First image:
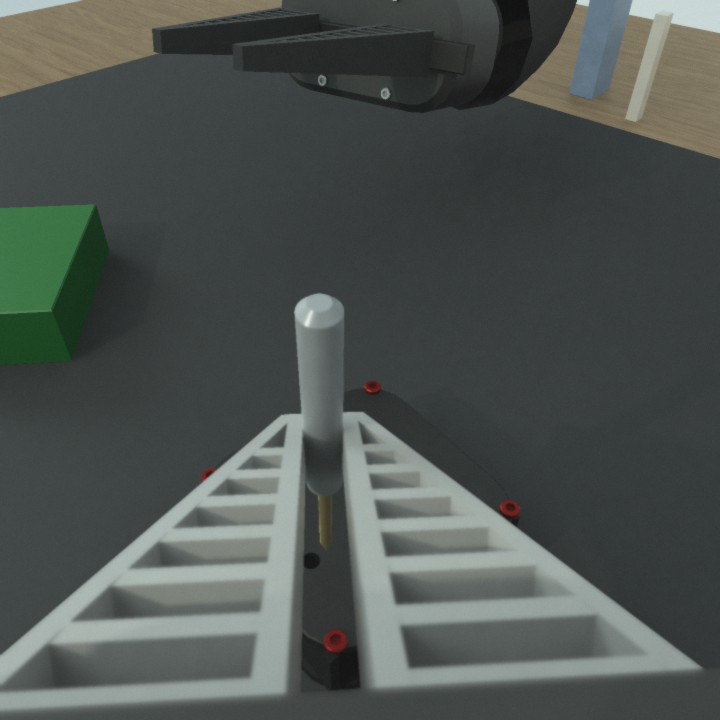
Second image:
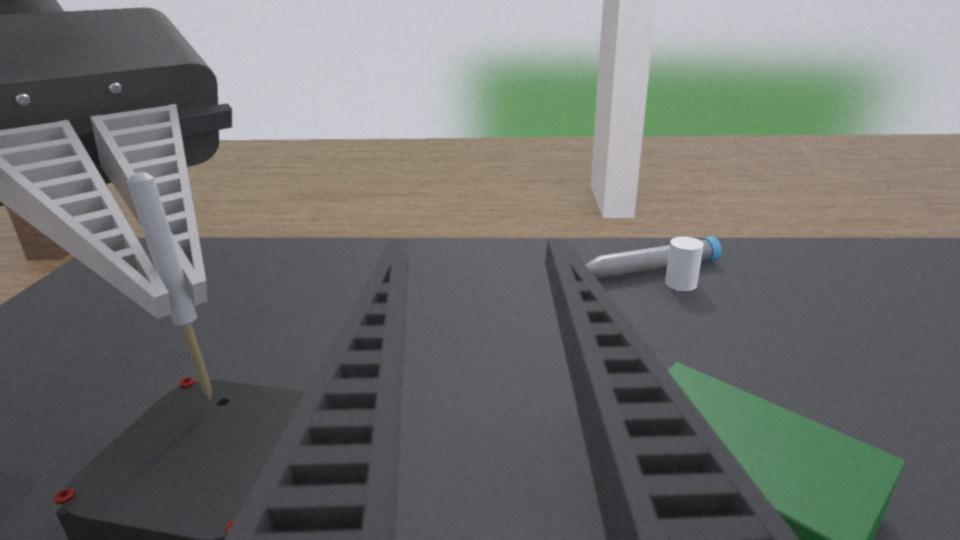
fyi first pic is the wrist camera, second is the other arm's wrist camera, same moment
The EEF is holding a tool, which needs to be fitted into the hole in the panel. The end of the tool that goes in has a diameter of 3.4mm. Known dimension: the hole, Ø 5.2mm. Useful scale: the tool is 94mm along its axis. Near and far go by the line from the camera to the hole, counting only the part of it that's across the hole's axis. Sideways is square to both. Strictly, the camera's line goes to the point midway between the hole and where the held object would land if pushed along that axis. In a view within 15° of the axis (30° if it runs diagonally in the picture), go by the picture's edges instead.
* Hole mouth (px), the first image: [311, 560]
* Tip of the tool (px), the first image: [326, 549]
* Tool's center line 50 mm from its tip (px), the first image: [323, 448]
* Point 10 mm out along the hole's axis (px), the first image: [309, 541]
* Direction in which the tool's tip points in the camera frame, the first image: [-0.02, 0.67, 0.75]
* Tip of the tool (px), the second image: [210, 399]
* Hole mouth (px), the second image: [222, 402]
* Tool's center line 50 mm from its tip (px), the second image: [175, 288]
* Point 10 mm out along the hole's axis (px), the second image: [217, 382]
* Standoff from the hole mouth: 4.3 mm
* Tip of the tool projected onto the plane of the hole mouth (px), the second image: [212, 407]
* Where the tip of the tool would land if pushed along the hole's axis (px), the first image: [326, 557]
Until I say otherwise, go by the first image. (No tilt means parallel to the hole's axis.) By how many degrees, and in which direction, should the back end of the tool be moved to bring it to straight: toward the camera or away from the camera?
6°, away from the camera
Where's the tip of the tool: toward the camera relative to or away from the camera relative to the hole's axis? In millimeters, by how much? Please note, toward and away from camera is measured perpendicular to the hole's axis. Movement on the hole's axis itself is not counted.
Away, 0.5 mm
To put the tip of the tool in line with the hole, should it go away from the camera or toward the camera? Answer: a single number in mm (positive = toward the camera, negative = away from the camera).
0.5
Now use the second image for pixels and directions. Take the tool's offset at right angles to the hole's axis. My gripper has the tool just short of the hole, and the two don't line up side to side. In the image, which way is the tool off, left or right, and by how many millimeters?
Left, 4.2 mm
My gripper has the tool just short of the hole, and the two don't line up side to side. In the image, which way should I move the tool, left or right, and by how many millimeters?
Right, 4.2 mm
